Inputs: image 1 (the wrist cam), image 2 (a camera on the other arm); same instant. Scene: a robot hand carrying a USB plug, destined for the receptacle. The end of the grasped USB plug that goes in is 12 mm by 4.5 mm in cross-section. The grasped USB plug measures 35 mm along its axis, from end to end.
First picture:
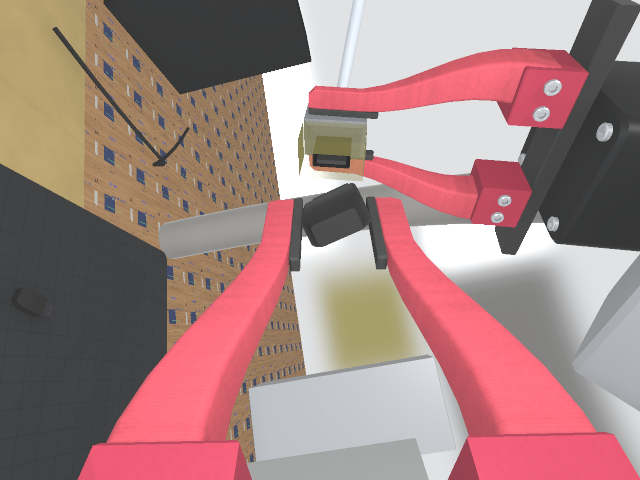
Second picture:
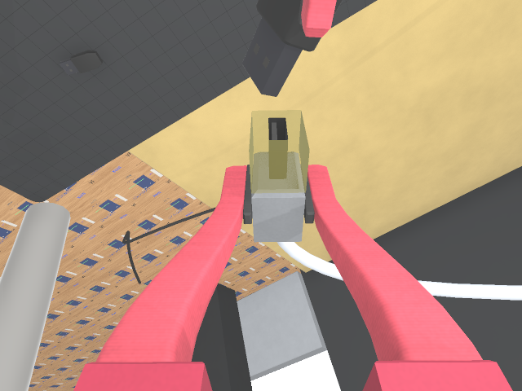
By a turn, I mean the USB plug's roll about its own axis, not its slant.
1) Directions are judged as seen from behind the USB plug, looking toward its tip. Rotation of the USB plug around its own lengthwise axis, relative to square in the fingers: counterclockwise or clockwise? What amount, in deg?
counterclockwise, 24°
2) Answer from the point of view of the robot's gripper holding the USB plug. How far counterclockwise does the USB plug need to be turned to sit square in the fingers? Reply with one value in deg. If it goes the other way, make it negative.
-24
